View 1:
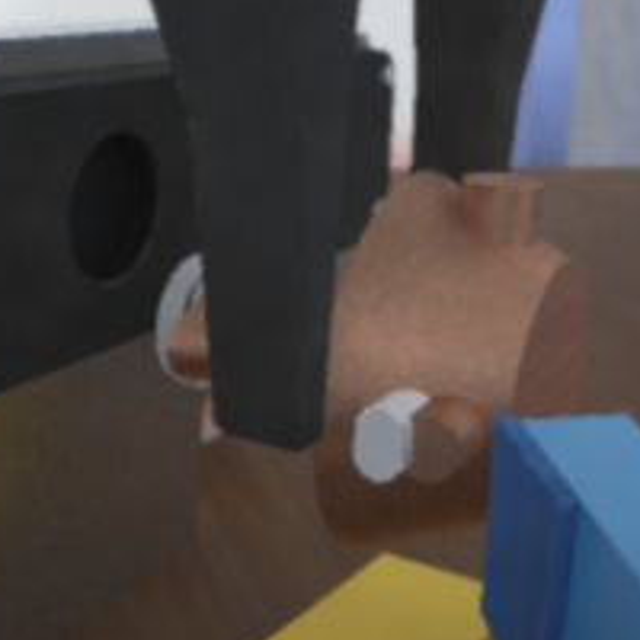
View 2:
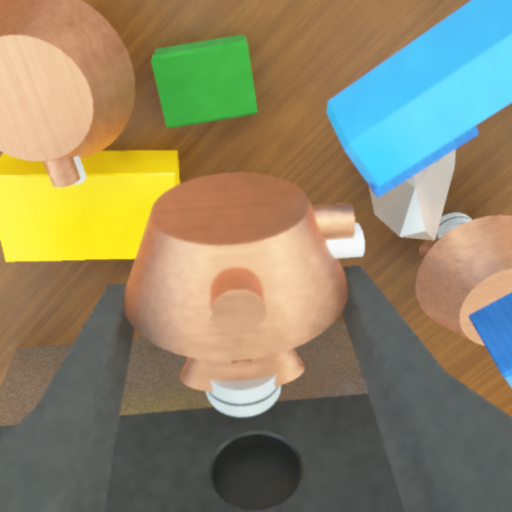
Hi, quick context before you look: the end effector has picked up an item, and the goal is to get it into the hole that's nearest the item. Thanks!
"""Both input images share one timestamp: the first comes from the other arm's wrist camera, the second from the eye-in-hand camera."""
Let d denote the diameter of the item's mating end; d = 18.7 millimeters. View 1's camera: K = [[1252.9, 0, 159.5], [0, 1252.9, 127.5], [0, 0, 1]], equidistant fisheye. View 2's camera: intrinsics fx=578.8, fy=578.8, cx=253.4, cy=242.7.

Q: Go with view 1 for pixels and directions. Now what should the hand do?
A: Shift the item 1.28 cm up in the image and 0.55 cm towards the camera. Then slide it straight in.
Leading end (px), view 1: (192, 316)
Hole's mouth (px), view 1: (118, 209)
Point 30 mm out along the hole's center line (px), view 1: (305, 242)
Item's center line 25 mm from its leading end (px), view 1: (352, 351)
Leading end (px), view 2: (243, 389)
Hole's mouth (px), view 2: (256, 467)
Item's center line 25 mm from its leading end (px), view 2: (237, 309)
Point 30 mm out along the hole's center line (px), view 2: (249, 375)
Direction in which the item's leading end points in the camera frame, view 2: [0.05, 0.86, 0.51]
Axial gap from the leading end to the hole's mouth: 1.22 cm
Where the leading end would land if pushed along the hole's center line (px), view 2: (246, 423)
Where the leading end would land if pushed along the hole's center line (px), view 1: (121, 300)
